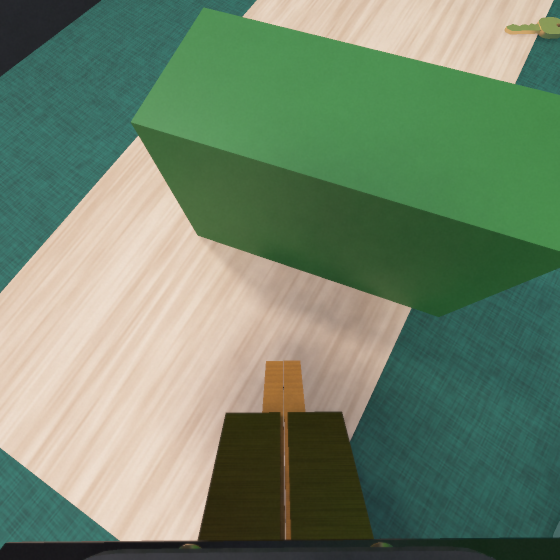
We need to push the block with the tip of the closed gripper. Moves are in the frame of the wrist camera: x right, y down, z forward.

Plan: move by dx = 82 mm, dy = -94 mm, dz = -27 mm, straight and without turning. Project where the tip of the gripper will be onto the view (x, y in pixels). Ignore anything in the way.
(533, 109)

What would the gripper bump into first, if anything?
The block

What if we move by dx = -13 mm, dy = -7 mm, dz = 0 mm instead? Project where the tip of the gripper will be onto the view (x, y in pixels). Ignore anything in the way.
(251, 355)

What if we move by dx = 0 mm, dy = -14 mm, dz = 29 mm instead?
(282, 327)

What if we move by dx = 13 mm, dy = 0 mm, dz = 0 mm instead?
(314, 371)
